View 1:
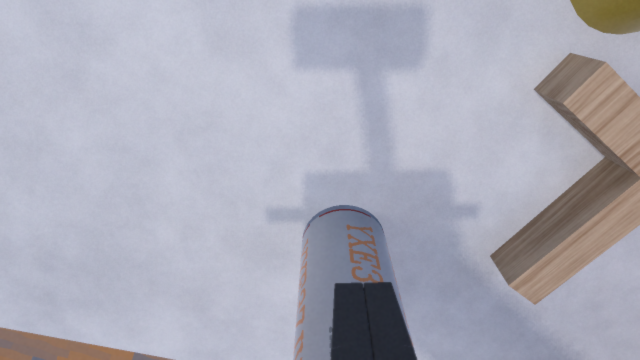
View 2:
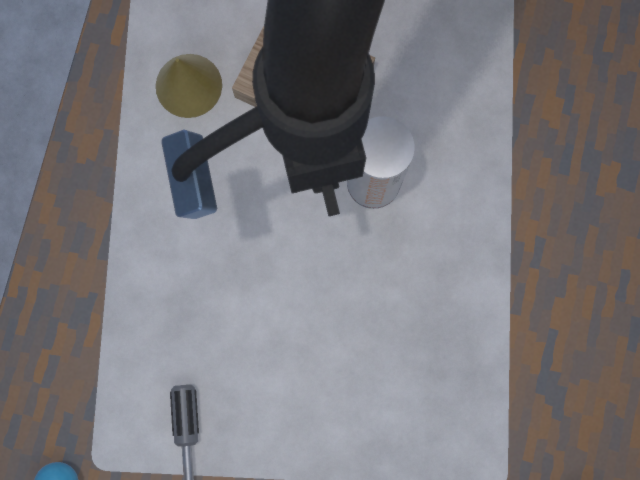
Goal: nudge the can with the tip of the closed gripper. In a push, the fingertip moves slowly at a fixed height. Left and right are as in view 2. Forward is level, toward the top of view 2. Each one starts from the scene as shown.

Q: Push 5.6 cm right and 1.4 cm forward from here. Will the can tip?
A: Yes.

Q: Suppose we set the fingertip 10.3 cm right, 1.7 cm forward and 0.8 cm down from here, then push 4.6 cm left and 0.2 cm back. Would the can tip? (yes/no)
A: yes
